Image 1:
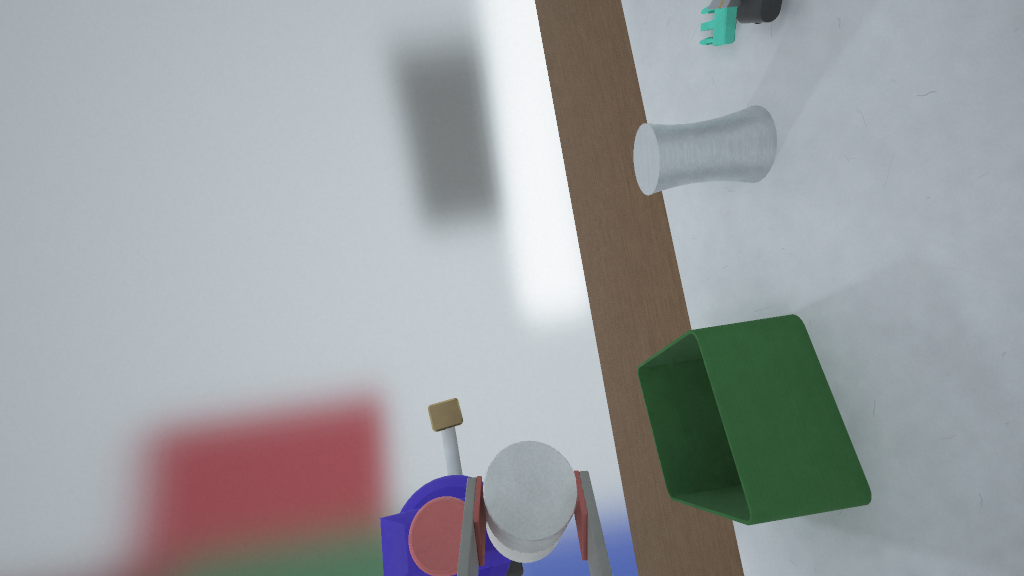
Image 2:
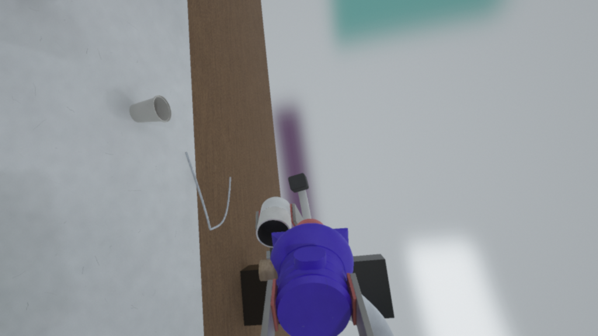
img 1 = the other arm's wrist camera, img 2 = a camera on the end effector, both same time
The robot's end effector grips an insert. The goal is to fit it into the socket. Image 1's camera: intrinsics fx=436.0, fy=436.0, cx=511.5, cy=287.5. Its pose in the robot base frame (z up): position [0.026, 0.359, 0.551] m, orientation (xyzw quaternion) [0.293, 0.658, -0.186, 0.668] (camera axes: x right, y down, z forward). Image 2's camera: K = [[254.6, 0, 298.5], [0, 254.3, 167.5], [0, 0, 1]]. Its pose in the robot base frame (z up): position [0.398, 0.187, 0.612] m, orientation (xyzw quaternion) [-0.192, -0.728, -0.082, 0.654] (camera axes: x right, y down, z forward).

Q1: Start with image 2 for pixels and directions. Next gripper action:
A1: Swing the insert's back end 2.5 degrees right and 6.9 degrees farther from the camera, pivoting on its tip. Shift the insert 31.9 mm left and 5.2 mm farther from the camera. Then slide it straight in.
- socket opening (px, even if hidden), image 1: (524, 517)
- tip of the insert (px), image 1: (443, 534)
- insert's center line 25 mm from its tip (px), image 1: (449, 538)
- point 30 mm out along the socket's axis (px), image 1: (521, 533)
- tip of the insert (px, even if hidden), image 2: (310, 231)
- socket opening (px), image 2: (273, 233)
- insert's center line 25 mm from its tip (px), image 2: (310, 247)
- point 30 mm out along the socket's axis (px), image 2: (270, 257)
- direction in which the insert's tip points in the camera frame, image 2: [0.02, -0.26, 0.97]
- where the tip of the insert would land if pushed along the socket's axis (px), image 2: (309, 228)
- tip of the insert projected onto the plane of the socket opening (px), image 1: (442, 532)
